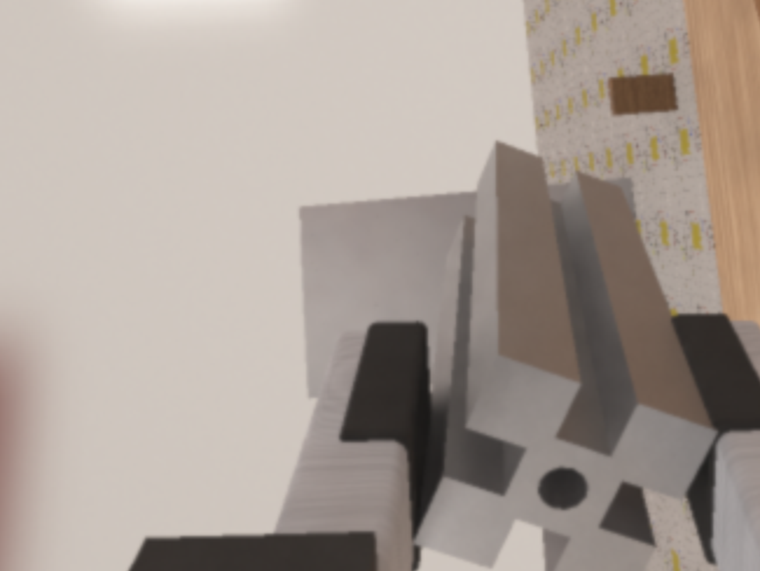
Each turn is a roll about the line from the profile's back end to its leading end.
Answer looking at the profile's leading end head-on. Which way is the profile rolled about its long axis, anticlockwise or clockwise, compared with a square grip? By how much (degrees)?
Anticlockwise, 23 degrees
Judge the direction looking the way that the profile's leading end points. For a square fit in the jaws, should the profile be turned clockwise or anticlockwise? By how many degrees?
Anticlockwise, 23 degrees
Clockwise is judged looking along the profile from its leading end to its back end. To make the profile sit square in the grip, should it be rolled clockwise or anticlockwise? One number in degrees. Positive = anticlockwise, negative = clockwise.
-23
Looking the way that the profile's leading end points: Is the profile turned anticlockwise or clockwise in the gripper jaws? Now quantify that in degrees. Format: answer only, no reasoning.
Clockwise, 23 degrees
